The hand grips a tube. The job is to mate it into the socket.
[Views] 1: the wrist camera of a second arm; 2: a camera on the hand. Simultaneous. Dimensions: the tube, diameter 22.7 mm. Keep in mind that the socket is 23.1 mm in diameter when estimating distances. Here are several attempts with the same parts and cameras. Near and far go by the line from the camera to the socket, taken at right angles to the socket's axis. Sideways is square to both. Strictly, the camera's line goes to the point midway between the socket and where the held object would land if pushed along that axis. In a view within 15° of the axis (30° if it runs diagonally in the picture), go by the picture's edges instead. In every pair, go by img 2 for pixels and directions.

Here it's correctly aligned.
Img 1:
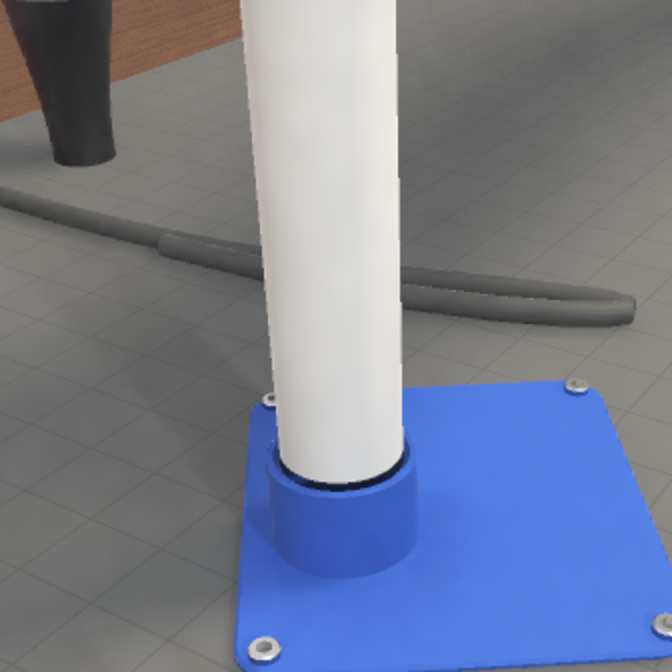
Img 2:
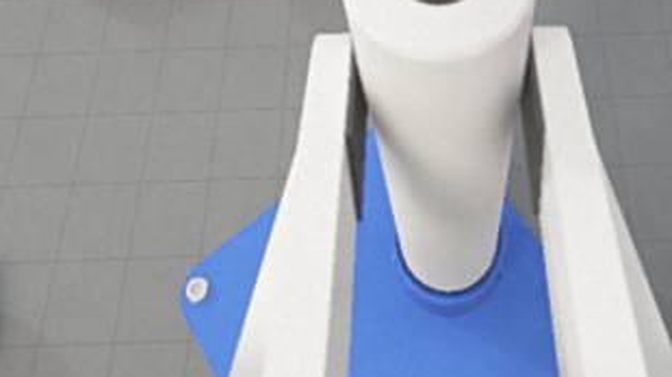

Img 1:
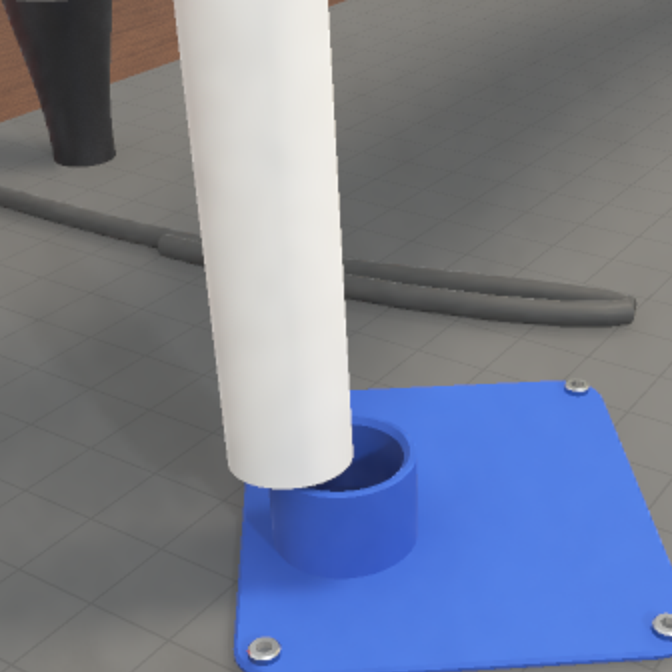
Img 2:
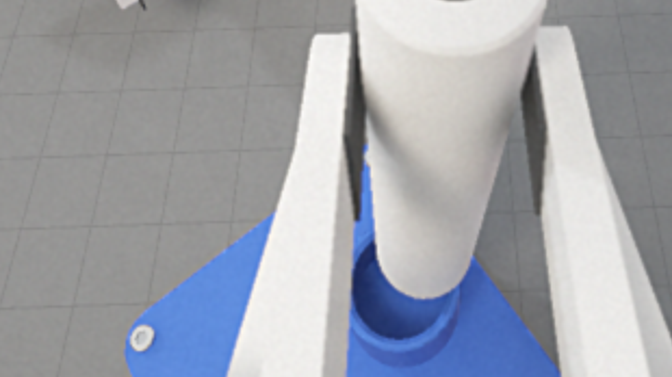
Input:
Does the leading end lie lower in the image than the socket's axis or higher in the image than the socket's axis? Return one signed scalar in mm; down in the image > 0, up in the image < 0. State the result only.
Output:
-8
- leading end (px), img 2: (424, 244)
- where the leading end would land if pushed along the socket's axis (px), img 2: (424, 245)

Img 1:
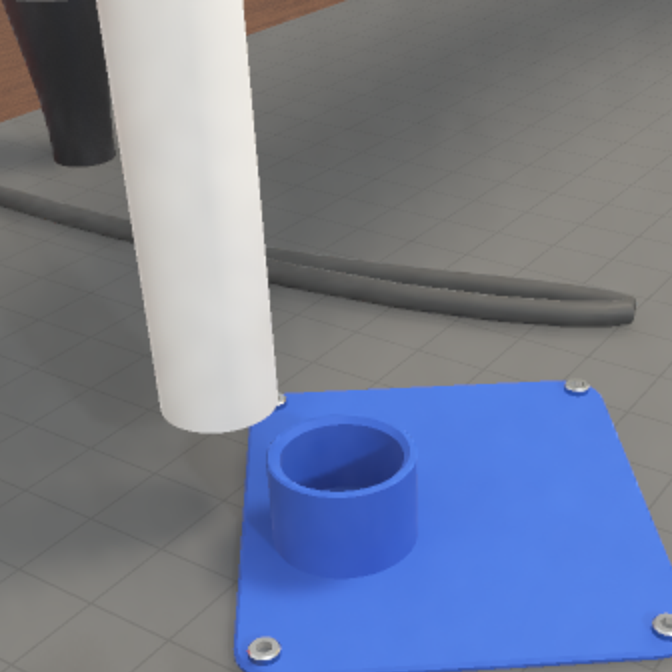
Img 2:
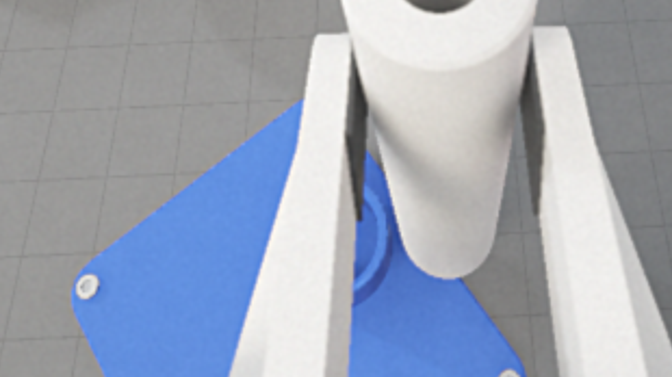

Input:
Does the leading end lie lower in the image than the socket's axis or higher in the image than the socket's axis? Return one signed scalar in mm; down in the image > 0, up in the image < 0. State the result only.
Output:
-1
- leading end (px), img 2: (448, 225)
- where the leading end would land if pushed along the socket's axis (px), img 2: (448, 227)

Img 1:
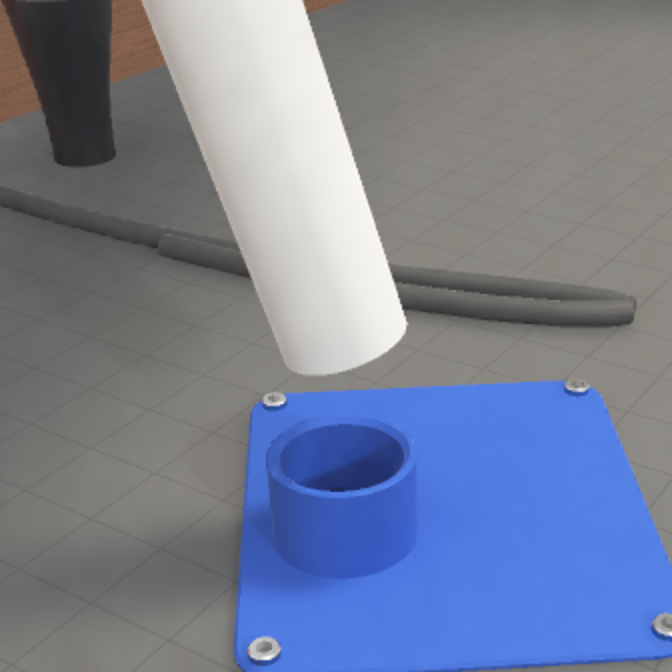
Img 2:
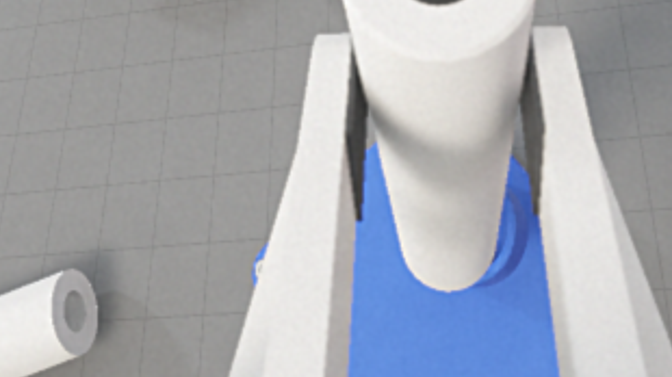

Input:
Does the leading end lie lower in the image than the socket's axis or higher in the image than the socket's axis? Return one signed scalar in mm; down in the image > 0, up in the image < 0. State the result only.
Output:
4
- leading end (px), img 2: (448, 237)
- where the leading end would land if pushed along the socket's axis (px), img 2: (467, 242)

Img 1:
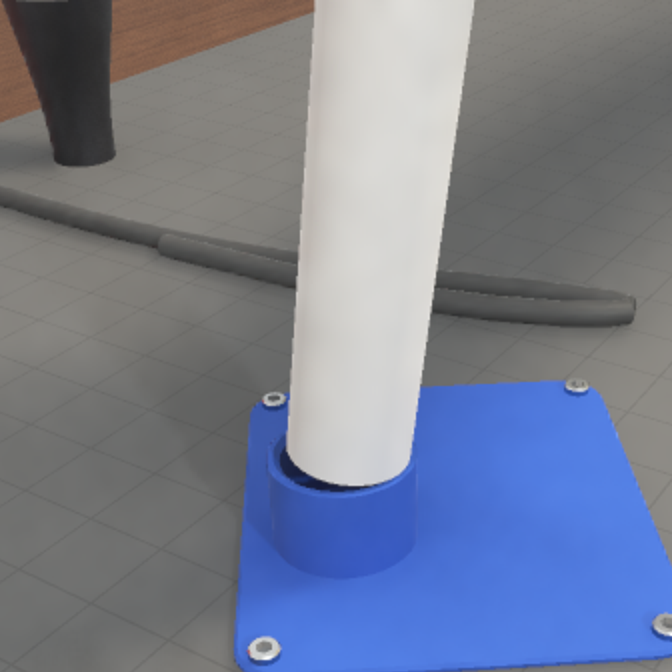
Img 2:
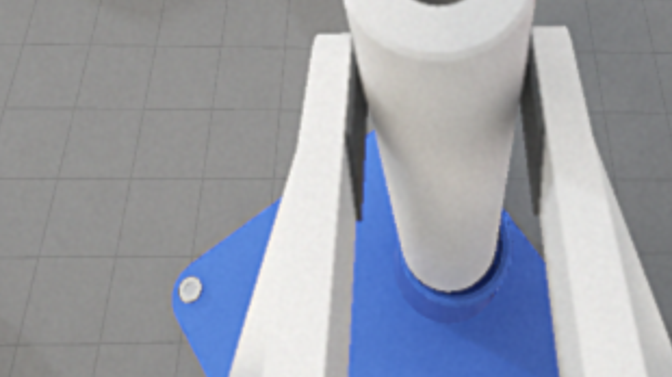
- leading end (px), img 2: (448, 237)
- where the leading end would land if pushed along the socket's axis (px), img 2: (447, 239)

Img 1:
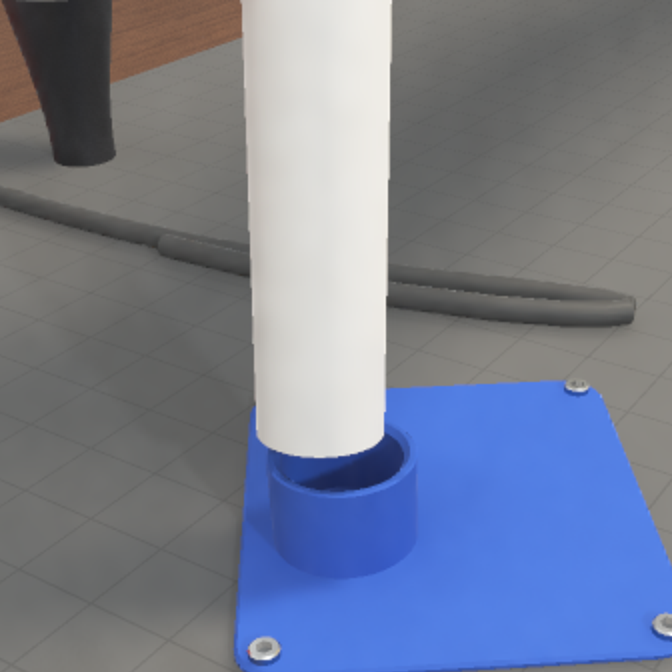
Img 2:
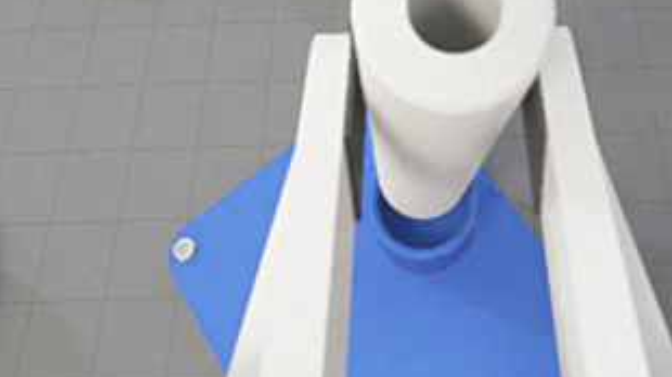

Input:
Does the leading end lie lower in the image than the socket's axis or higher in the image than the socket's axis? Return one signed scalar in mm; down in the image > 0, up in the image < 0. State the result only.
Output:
-5
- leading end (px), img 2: (423, 168)
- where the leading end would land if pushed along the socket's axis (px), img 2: (424, 176)
